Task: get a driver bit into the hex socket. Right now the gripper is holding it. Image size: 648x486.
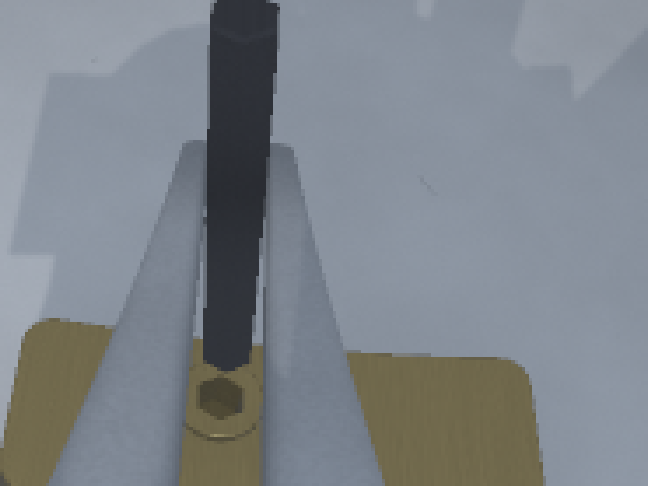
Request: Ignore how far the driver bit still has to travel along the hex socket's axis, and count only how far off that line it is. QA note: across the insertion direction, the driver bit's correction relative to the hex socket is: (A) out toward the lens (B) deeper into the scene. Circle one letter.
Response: A

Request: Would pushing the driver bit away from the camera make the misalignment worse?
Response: Yes

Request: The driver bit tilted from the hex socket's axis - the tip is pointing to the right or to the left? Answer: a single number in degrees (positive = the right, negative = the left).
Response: +7

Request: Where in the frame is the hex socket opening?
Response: [220, 397]

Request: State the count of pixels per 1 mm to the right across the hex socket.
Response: 5.4

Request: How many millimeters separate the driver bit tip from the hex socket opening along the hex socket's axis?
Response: 13.7 mm

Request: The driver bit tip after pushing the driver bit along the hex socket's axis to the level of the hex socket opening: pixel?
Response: [216, 383]
